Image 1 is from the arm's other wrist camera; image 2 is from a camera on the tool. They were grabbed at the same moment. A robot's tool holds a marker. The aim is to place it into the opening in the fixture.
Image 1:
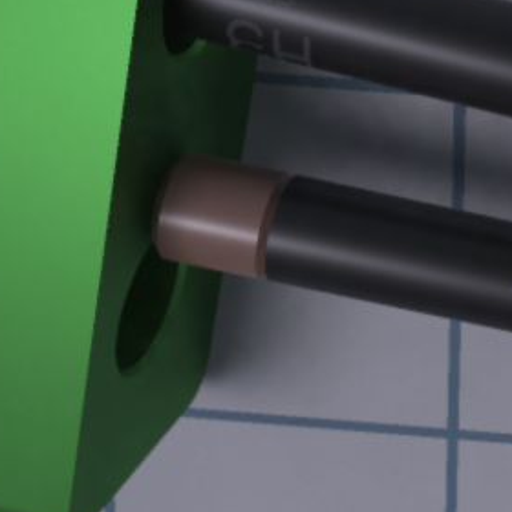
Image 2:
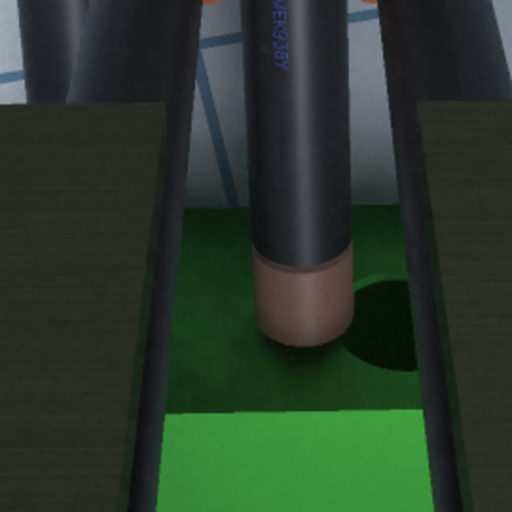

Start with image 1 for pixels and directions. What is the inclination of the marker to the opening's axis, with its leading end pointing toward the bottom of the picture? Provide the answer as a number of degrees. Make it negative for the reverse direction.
2
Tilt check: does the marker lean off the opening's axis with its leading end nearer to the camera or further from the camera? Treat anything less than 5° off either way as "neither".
neither
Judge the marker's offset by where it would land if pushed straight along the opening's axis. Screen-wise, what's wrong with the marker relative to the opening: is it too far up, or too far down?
It's too far up on the screen.
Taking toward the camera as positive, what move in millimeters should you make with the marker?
-5.2 mm
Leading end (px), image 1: (170, 203)
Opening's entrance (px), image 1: (153, 299)
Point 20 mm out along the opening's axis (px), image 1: (339, 345)
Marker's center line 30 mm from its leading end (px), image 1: (458, 264)
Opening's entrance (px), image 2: (402, 319)
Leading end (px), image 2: (304, 319)
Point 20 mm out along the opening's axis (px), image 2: (406, 175)
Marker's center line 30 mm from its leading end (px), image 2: (296, 93)
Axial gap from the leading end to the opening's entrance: 0.3 mm
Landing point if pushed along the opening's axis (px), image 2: (304, 321)
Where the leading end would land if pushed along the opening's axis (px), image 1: (167, 202)
